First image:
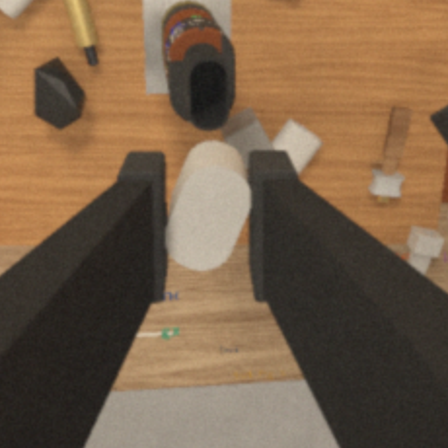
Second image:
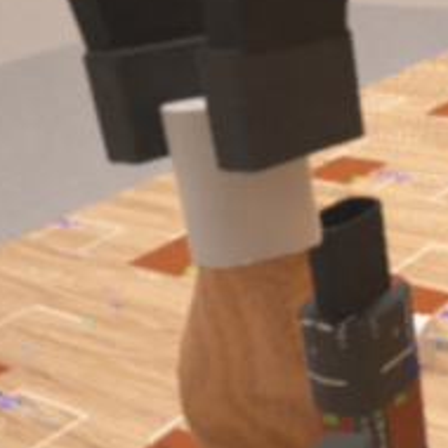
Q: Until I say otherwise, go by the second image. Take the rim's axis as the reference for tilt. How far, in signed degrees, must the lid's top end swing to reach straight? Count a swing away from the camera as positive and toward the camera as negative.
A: -8°
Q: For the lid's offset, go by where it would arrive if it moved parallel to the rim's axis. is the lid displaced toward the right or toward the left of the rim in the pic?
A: toward the left
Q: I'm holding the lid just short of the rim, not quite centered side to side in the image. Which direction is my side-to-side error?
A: Leftward.
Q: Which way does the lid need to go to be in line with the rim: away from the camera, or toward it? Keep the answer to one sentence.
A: It needs to go away from the camera.
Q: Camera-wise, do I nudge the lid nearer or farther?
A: farther
